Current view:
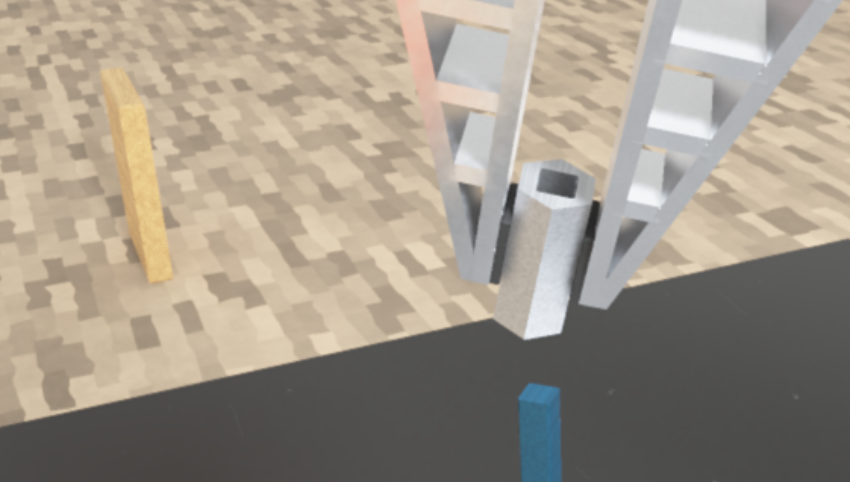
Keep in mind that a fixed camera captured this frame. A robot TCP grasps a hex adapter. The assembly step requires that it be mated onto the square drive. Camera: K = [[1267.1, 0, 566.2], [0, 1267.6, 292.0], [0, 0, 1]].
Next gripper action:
Tilt the hex adapter's rear end 10° to the left and 17° away from the viewer, pivoting on its lower end. Turn it 14° clockwise, as seen from its rear end. Shift the hex adapter 0.1 cm to the right and 0.1 cm toward the viewer. Then push it straight on.

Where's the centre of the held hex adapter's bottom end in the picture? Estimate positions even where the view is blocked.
(529, 313)

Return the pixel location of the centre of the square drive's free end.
(538, 393)

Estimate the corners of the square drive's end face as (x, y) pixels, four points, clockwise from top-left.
(529, 383), (560, 388), (548, 404), (517, 399)

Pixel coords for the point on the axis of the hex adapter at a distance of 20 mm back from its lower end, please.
(547, 231)

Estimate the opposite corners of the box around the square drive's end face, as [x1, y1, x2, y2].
[517, 383, 560, 404]

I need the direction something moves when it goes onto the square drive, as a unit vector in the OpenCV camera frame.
[0.01, 0.90, 0.44]

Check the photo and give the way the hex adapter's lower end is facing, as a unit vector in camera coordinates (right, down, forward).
[-0.17, 0.73, 0.66]

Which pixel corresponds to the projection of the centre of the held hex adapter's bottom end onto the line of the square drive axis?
(536, 315)

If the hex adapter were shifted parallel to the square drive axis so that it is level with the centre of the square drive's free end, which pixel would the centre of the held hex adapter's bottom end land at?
(531, 392)
